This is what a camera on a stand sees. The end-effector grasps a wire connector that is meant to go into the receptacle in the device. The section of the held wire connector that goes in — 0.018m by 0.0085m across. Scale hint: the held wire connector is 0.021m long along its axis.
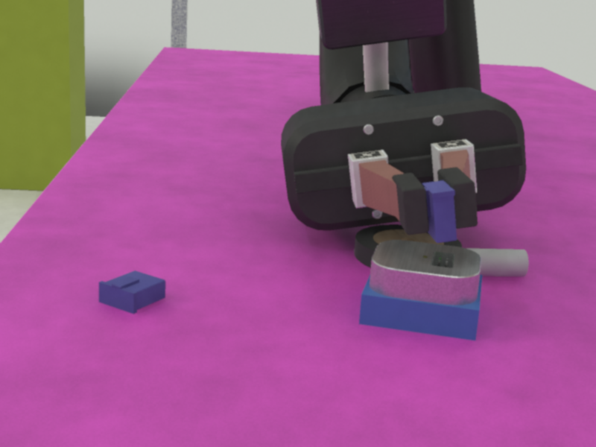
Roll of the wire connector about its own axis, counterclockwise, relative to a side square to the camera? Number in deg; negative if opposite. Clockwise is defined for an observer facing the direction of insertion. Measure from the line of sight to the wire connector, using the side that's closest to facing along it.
11.8
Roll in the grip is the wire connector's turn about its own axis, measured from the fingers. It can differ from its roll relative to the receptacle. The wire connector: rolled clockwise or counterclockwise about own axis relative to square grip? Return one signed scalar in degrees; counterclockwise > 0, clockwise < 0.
2.0
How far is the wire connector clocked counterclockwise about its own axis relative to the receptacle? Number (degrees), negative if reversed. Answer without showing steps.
17.0
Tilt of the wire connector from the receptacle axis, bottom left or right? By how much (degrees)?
10.5° right
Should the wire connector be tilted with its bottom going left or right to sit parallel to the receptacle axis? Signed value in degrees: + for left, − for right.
10.5
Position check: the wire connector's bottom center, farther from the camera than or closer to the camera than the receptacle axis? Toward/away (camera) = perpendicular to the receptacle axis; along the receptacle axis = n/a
closer
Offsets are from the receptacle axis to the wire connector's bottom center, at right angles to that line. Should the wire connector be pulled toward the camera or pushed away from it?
pushed
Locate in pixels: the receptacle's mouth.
[443, 259]
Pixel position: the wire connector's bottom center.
[441, 236]
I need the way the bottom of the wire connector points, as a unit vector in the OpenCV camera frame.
[0.12, 0.96, 0.25]
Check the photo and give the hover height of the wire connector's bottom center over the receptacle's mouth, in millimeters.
11.7
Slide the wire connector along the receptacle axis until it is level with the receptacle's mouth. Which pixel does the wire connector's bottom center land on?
[438, 262]
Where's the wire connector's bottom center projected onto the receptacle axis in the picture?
[446, 232]
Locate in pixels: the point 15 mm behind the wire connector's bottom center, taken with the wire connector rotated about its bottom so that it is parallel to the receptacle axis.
[445, 200]
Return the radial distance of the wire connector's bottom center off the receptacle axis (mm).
5.2
